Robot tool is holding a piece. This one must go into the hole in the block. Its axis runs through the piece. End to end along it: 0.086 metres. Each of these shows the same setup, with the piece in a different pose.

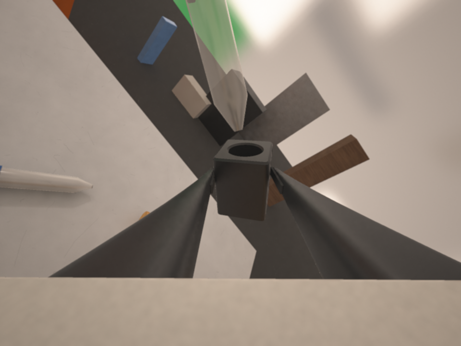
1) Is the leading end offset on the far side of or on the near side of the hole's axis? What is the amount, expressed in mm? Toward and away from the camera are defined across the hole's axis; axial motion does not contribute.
Far side, 1.3 mm

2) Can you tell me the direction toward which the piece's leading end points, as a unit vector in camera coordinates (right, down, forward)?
[0.26, 0.93, 0.25]

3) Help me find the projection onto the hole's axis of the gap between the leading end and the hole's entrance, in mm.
11.2 mm

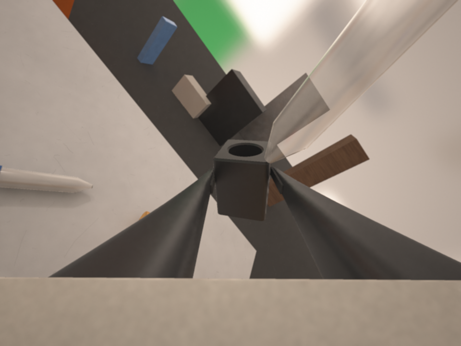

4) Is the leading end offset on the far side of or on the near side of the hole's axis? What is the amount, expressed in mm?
Near side, 17.1 mm

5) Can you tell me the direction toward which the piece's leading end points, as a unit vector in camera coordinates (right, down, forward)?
[-0.46, 0.62, 0.64]

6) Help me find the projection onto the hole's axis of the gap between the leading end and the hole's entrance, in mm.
1.5 mm

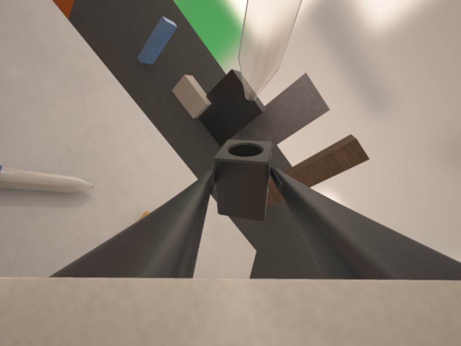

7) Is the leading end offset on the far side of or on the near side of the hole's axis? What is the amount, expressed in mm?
Near side, 3.5 mm

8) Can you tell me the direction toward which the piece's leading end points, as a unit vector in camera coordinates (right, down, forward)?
[-0.15, 0.64, 0.75]

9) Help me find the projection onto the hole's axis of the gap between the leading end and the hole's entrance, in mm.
29.2 mm

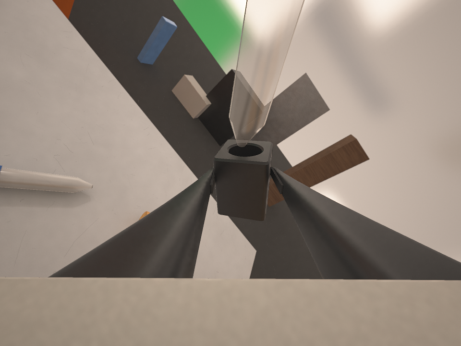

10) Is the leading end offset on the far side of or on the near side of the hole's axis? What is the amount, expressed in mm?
Near side, 1.5 mm

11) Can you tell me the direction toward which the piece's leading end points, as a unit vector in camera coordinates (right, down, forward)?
[-0.14, 0.66, 0.74]

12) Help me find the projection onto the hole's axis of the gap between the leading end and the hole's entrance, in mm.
3.6 mm

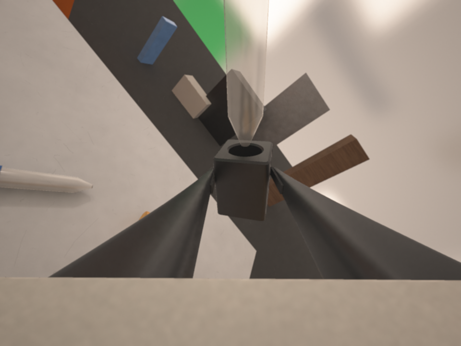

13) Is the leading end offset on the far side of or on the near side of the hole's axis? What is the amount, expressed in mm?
0.0 mm

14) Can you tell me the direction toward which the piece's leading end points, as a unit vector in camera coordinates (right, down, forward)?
[0.03, 0.87, 0.50]

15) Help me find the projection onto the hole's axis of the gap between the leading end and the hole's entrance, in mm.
2.6 mm

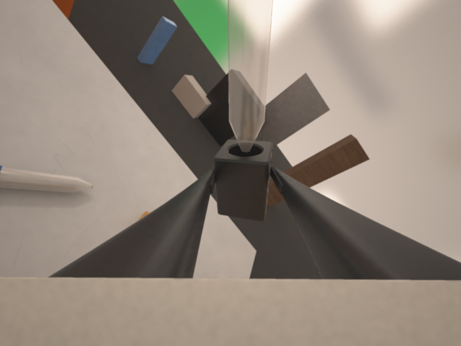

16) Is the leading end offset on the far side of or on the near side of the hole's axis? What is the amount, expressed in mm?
Near side, 3.2 mm

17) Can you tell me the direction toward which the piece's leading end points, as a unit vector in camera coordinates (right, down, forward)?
[0.01, 0.89, 0.45]

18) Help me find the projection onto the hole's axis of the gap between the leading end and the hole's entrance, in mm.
0.3 mm

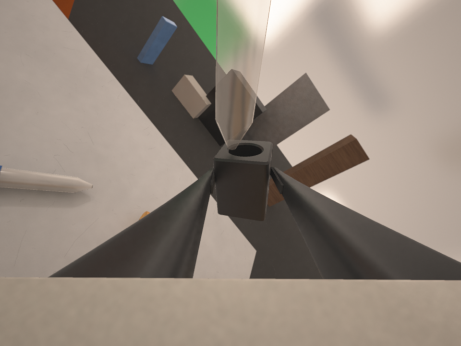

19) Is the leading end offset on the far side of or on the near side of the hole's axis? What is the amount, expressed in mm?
Near side, 4.7 mm

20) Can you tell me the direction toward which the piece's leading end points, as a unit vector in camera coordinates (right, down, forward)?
[-0.06, 0.74, 0.66]

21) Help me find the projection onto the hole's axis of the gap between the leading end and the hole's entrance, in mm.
3.1 mm

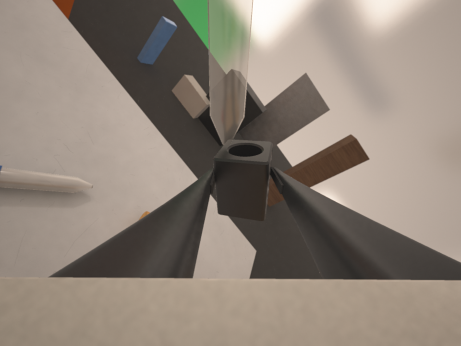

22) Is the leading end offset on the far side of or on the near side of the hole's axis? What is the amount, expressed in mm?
Far side, 2.9 mm

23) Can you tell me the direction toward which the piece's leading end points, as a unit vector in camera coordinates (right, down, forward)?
[-0.04, 0.83, 0.55]

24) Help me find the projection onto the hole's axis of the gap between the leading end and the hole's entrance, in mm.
2.5 mm
